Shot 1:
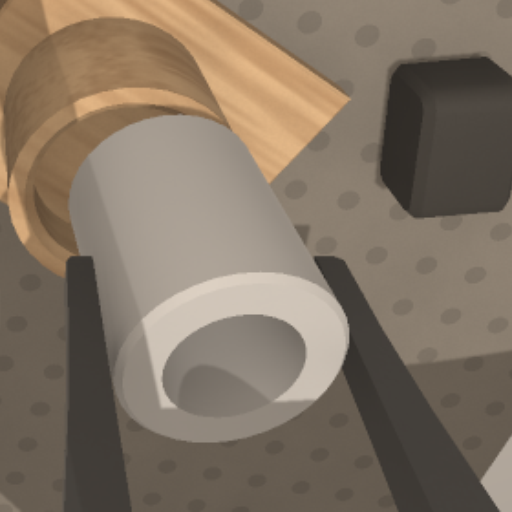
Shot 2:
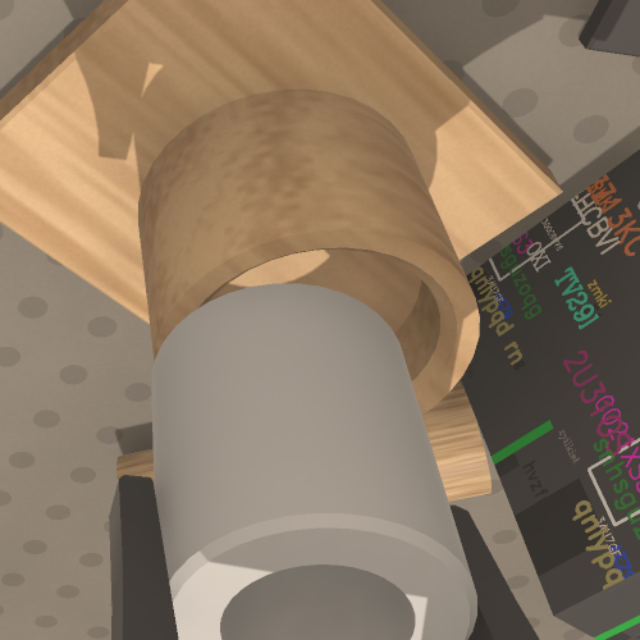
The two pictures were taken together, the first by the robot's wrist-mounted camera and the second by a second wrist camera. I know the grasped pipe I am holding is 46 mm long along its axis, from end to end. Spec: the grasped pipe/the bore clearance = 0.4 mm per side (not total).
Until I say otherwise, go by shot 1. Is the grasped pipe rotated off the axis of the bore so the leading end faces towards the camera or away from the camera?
towards
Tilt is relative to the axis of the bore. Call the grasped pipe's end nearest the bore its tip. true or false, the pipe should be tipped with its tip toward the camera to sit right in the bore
false
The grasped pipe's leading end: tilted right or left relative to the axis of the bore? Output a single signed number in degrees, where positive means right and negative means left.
-3
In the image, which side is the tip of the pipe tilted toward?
Left
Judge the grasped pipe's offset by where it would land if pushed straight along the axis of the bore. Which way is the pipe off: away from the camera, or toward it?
toward
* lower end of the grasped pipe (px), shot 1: (162, 194)
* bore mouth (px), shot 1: (128, 194)
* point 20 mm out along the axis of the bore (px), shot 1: (143, 252)
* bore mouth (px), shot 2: (315, 352)
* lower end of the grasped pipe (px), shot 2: (276, 382)
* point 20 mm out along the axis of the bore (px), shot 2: (341, 450)
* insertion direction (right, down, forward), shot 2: [-0.01, -0.65, 0.76]
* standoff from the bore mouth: 0.0045 m
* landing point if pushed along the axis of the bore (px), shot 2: (271, 361)
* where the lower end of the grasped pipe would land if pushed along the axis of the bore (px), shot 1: (158, 182)
